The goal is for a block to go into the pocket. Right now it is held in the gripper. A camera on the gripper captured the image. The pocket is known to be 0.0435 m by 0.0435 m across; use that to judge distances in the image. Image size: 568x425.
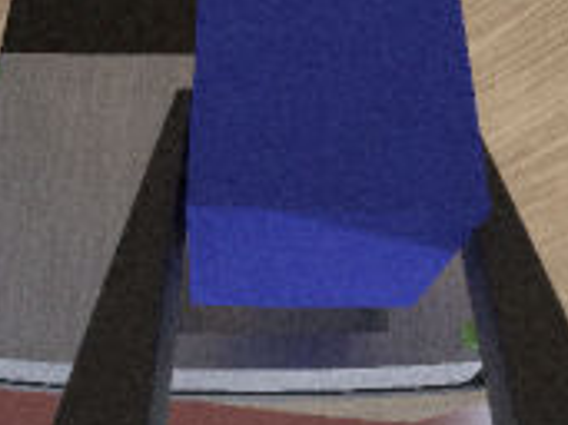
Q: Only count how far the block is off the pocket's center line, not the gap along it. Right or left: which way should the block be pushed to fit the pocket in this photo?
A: It should be pushed to the left.
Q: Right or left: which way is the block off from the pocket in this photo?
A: It's off to the right.
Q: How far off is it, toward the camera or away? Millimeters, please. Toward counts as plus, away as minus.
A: +2.7 mm
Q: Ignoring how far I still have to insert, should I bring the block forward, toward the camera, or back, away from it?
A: I should bring it back.
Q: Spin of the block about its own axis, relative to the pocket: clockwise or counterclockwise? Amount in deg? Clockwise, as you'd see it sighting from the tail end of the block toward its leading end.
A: 0°
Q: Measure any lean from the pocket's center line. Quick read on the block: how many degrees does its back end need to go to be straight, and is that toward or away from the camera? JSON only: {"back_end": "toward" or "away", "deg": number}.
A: {"back_end": "away", "deg": 2}
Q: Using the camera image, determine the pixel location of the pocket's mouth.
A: (272, 230)
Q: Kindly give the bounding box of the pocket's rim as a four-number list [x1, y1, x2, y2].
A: [158, 134, 389, 333]
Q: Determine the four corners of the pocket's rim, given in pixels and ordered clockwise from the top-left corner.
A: (169, 135), (374, 134), (389, 331), (158, 333)
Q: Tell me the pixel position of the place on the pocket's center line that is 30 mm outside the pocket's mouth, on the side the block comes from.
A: (272, 162)
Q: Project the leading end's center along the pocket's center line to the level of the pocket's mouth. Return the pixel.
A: (298, 243)
